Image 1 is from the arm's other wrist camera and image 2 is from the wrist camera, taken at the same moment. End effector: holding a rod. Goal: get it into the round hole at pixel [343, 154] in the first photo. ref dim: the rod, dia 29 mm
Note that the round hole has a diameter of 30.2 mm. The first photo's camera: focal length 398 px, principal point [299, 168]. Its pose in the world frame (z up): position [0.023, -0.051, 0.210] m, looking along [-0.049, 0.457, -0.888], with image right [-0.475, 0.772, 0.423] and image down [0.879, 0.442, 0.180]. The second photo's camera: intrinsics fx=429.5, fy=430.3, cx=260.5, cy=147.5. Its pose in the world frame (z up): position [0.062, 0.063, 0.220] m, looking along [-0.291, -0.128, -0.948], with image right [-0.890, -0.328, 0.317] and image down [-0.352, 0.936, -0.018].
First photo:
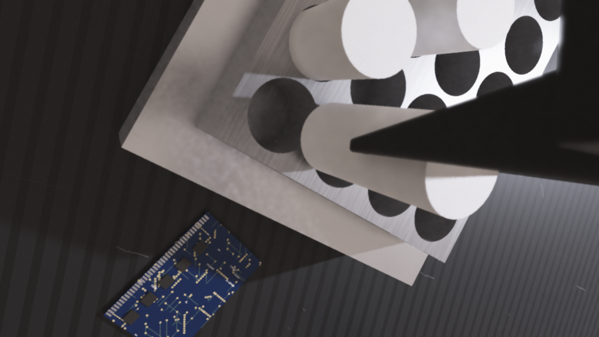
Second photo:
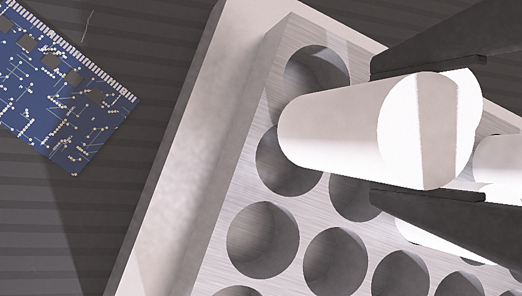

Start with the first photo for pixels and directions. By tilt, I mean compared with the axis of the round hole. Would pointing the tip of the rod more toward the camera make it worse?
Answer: Yes
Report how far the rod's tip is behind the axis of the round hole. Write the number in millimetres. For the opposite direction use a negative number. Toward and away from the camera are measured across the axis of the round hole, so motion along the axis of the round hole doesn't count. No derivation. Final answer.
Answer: -11.4
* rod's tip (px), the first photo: [331, 137]
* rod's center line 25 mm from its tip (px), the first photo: [369, 146]
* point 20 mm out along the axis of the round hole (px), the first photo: [370, 161]
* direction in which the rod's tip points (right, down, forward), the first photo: [-0.47, -0.19, 0.86]
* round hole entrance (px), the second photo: [291, 158]
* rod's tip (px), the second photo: [311, 131]
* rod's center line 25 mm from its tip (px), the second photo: [343, 131]
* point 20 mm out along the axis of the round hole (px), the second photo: [313, 159]
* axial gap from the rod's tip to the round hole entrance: 5.5 mm
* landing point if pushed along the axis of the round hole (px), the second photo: [306, 131]
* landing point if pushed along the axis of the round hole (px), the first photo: [325, 136]
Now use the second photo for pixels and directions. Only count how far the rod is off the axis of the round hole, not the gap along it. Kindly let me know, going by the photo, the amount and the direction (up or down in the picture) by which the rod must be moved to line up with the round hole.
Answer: Down, 10.5 mm
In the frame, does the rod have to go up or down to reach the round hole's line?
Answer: It has to go down in the frame.
